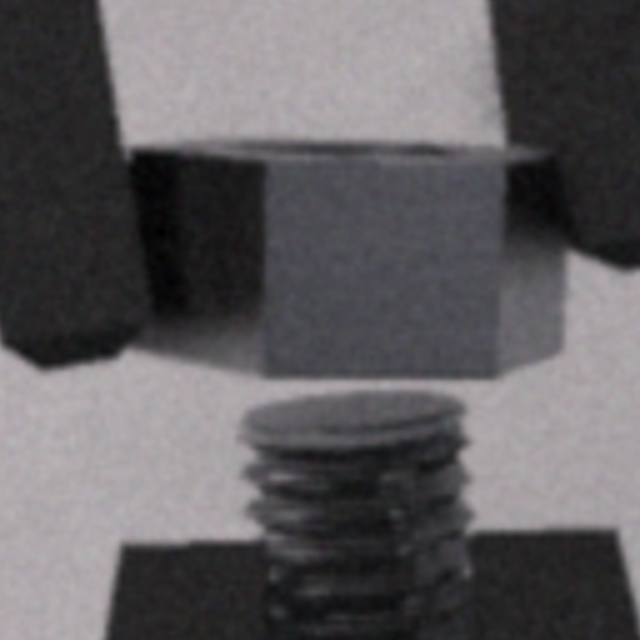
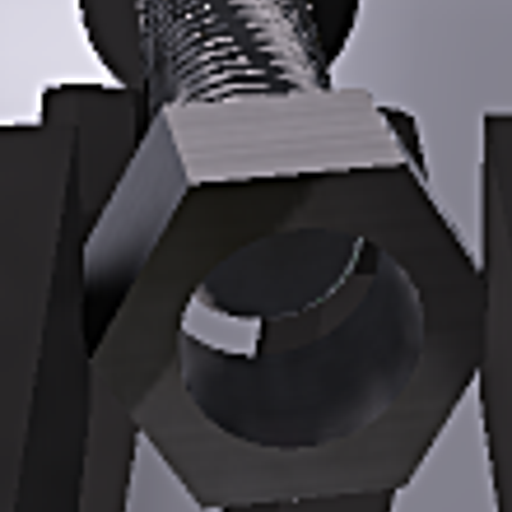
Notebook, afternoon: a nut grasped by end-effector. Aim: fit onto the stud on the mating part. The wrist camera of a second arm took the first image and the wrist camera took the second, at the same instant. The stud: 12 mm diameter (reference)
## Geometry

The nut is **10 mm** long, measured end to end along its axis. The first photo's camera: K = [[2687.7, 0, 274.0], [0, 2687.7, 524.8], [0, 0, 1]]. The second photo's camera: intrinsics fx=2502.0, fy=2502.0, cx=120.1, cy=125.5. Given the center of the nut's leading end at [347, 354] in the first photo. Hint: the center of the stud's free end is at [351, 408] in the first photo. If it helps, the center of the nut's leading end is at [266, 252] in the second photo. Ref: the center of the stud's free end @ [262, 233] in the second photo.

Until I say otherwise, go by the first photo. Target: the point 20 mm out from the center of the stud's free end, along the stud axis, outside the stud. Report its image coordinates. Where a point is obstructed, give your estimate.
[323, 4]
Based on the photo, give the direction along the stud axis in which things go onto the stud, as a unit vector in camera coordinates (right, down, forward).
[0.08, 0.98, 0.20]
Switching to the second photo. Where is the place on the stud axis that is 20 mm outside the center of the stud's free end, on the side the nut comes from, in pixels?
[294, 414]
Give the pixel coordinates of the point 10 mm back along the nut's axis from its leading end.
[300, 338]
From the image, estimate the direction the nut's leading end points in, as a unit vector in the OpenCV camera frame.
[-0.12, -0.40, 0.91]
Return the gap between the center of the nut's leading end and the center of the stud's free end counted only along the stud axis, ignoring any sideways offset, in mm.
3 mm
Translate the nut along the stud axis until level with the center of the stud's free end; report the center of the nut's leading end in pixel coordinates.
[262, 231]
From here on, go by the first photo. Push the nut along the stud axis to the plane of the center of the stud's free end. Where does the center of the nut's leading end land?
[351, 407]
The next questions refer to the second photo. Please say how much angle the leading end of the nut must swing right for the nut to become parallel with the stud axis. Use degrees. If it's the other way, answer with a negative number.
6
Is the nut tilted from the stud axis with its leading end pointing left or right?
left
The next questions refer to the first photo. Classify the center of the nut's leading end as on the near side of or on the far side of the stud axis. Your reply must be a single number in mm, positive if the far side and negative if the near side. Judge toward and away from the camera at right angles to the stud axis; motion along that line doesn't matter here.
0
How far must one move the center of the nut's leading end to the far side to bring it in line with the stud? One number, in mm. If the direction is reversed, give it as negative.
0
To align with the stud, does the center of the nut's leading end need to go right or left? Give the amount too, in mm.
0 mm
